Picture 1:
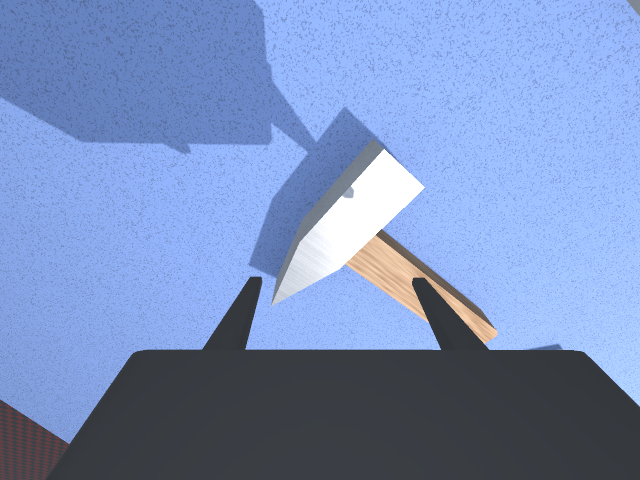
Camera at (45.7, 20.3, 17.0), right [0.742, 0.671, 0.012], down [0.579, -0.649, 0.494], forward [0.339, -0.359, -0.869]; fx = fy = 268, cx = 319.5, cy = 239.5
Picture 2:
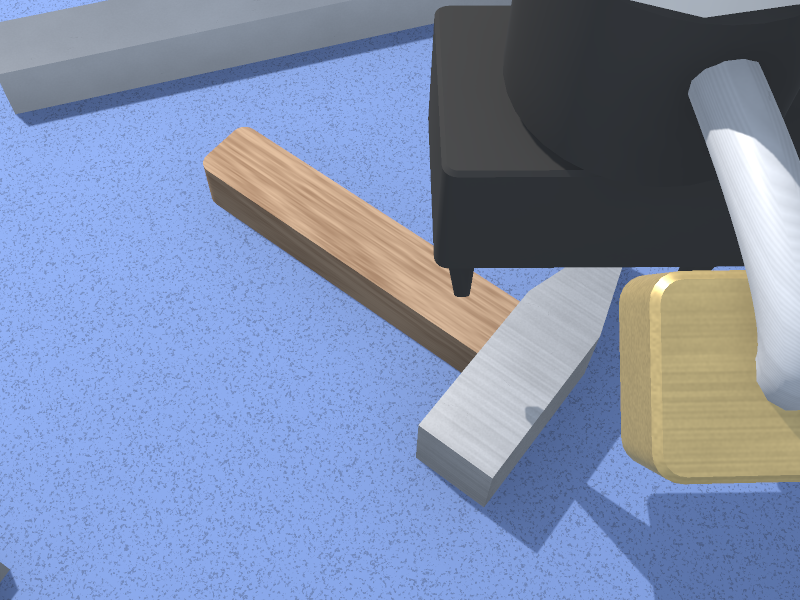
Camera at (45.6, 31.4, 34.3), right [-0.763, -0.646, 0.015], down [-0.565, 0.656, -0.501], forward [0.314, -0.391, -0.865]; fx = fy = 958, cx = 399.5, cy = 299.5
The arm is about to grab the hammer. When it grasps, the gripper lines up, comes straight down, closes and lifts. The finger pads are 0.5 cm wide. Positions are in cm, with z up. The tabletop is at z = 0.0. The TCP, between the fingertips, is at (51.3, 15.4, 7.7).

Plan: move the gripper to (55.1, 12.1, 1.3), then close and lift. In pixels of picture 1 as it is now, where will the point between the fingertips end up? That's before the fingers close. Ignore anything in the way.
(337, 279)

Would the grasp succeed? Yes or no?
No

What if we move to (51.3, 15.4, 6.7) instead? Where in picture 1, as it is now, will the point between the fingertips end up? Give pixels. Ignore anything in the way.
(336, 267)

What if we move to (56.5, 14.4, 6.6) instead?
(391, 328)
